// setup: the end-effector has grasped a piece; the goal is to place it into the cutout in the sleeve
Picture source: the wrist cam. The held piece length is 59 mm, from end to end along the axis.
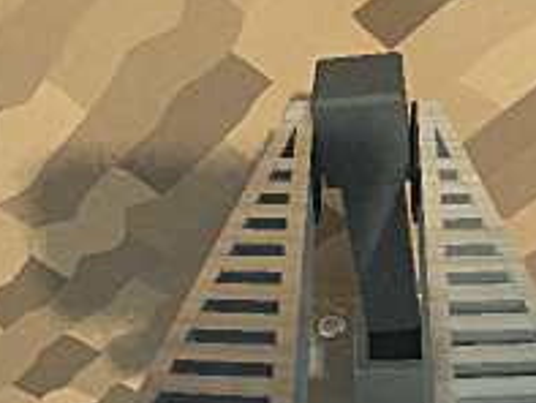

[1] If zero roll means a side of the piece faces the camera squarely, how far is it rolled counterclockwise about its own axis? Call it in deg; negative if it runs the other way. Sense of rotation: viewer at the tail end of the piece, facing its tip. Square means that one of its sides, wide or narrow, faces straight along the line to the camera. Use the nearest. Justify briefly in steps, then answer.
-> Across its tip, its midline runs from (368, 312) to (418, 309)
Square to the camera, that would run from (368, 314) to (418, 307)
So it's rolled about 6° clockwise
Answer: -6

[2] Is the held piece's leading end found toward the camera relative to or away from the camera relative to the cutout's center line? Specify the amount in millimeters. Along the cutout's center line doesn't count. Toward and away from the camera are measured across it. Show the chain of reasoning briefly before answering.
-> Tip at (393, 311), cutout at (393, 337)
Gap along the axis ≈ 5.3 mm
Pushed straight in, it lands at (394, 325)
Its miss has a component of 12.2 px away from the camera
Scale that way ≈ 3.7 px/mm
Offset = 12.2 / 3.7 = 3.3 mm
Answer: 3.3 mm away

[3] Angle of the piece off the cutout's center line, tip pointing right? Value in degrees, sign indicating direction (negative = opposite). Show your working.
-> Tip at (393, 311)
50 mm back along its center line: (364, 120)
If it were straight, that would be at (383, 135)
The difference has a component of 18.4 px left
At about 5.77 px/mm, that's 18.4 / 5.77 = 3.2 mm
Its tail end leans asin(3.2 / 50) = 4° that way, so its tip points right
Answer: 4

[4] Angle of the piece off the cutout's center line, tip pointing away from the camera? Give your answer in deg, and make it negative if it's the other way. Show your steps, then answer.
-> If it were straight, the piece would be seen about 37° from end-on
It's seen about 42° from end-on
Its tail end leans 42 - 37 = 5° away from the camera, so its tip points toward the camera
Answer: -5
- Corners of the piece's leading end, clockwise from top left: (368, 294), (418, 290), (419, 328), (367, 332)
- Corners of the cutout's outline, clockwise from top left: (366, 316), (420, 314), (422, 359), (365, 361)
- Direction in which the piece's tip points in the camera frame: [0.12, 0.83, 0.54]
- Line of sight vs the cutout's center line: 35°
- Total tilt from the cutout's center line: 6°
